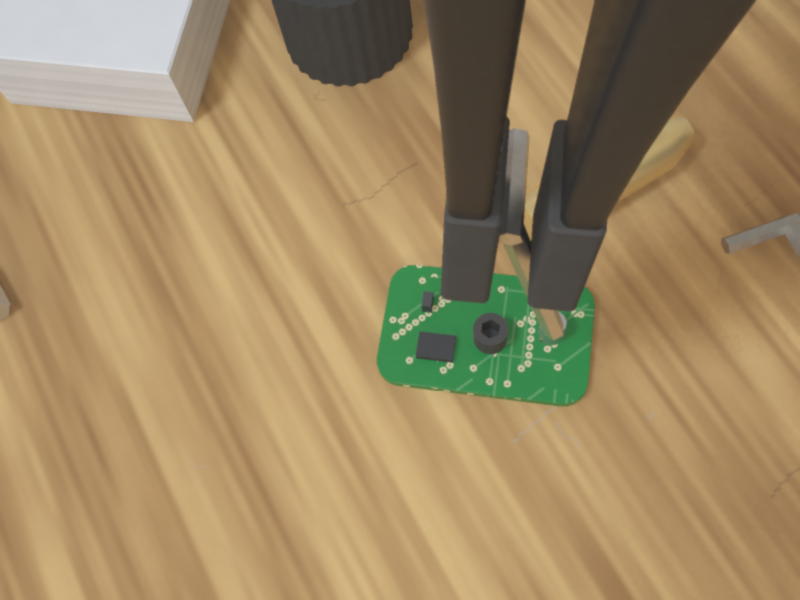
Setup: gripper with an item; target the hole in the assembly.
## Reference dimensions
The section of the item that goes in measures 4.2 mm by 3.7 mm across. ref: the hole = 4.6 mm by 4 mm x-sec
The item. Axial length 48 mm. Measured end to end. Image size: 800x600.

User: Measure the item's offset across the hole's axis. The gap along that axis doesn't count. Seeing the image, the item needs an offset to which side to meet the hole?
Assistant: The left

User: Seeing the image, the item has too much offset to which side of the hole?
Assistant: The right

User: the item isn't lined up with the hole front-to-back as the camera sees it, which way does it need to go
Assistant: back, away from the camera

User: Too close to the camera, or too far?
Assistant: Too close.

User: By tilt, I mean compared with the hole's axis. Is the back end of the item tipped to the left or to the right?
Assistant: left
